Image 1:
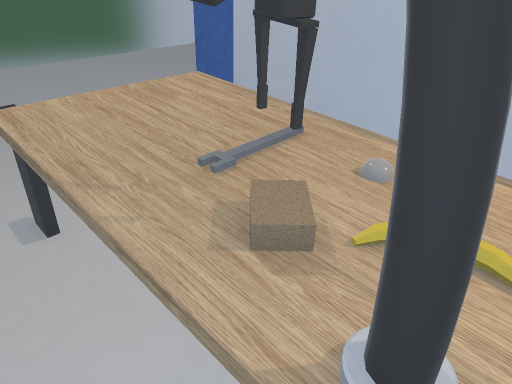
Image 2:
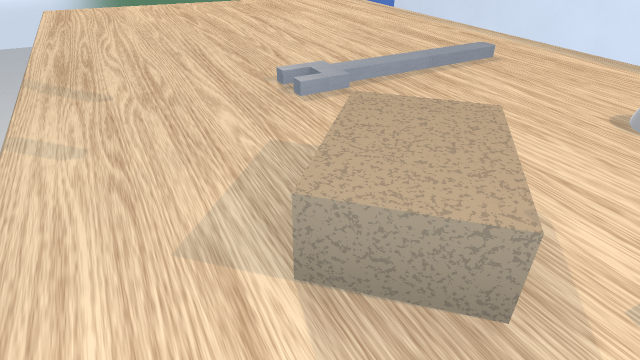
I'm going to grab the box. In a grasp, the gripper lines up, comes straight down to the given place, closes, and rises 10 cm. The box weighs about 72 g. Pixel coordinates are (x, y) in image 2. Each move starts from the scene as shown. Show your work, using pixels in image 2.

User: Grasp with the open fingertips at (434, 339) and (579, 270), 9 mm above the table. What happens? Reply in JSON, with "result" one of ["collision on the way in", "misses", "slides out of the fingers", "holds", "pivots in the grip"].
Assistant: Way in: clear.
The fingers overlap it by 29 mm from their tips.
They meet a corner or a slope.
That's too steep for friction to hold.
Answer: {"result": "slides out of the fingers"}

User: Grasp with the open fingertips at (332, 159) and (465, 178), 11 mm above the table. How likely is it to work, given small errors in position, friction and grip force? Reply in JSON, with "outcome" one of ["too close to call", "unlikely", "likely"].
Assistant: Way in: a finger hits the box at (479, 122).
Answer: {"outcome": "unlikely"}
